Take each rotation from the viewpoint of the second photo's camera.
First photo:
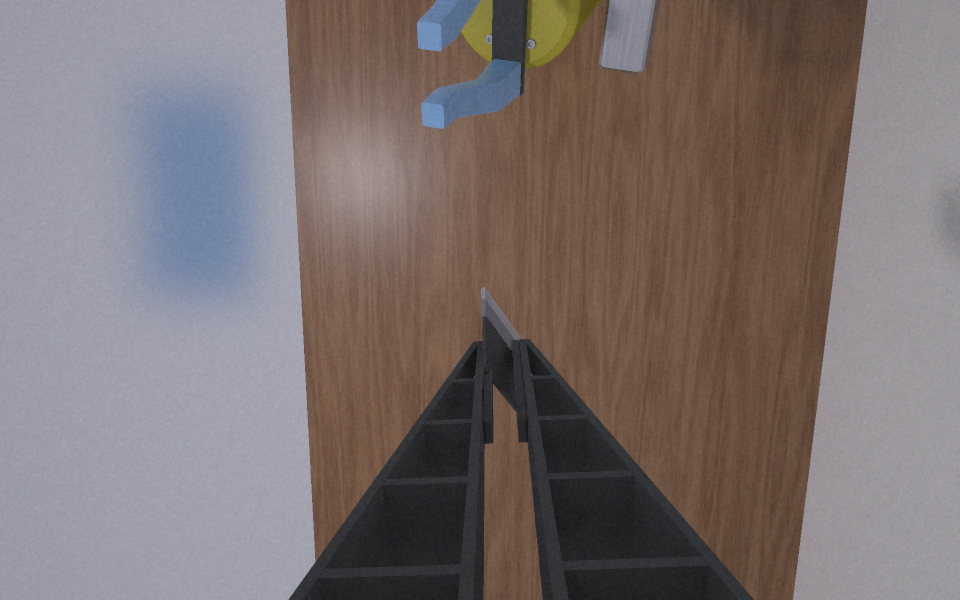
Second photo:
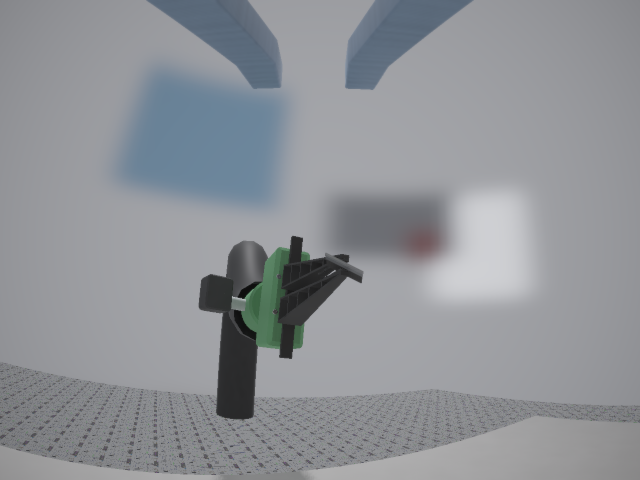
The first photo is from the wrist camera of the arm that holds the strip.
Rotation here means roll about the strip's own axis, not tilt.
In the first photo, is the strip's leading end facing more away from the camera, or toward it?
away

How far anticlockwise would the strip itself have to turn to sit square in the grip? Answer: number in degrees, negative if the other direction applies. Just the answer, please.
25
